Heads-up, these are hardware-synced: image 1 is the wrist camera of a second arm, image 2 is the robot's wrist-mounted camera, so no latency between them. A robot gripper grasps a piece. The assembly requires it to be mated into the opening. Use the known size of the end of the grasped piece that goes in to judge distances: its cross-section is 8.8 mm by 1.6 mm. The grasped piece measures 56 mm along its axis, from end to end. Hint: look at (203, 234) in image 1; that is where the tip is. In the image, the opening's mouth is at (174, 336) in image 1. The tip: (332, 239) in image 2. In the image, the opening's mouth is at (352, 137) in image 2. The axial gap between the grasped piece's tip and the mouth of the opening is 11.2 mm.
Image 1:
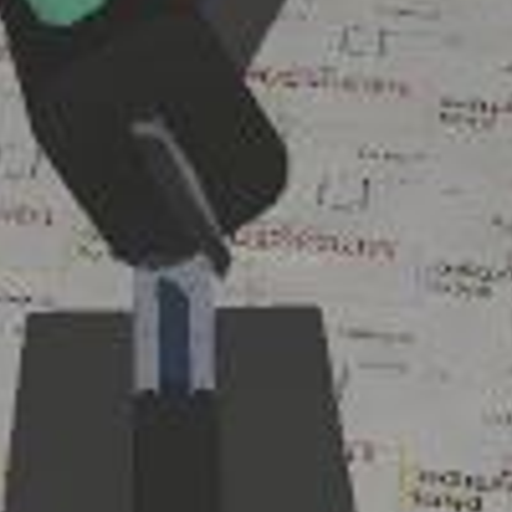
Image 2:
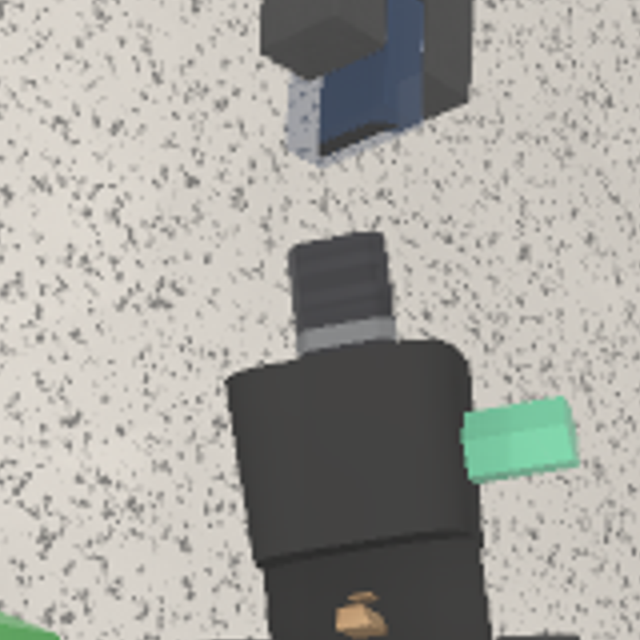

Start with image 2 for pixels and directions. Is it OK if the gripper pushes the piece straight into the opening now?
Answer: No. Tilt the piece's tail end 9.0° left and 9.3° towards the camera, pivoting on its tip. Turn it 27.6° counterclockwise, as seen from its tail end. Move the piece 1.3 mm right and 1.7 mm away from the camera. Then slide it straight in.
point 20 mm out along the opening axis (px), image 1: (170, 169)
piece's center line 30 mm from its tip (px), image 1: (108, 24)
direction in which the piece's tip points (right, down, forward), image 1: [0.23, 0.34, -0.91]
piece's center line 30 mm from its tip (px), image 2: (374, 591)
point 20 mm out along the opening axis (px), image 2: (343, 342)
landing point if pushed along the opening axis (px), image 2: (338, 126)
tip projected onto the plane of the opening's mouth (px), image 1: (207, 331)
